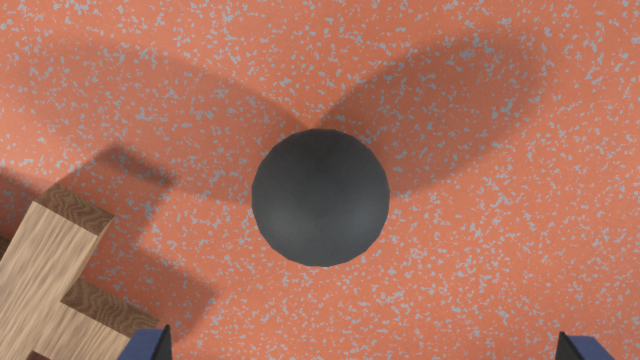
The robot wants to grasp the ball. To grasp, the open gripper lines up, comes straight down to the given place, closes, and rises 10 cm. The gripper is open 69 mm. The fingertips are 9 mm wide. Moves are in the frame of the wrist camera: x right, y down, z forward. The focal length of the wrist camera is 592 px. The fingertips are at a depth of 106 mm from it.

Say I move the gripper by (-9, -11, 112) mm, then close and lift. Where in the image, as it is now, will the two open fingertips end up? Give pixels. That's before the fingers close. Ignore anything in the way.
(222, 229) and (409, 233)

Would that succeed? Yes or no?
Yes

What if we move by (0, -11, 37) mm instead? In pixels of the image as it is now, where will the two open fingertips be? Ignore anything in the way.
(210, 256) and (494, 261)

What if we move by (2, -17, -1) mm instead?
(183, 248) and (572, 256)

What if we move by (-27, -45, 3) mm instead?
(26, 96) and (402, 105)
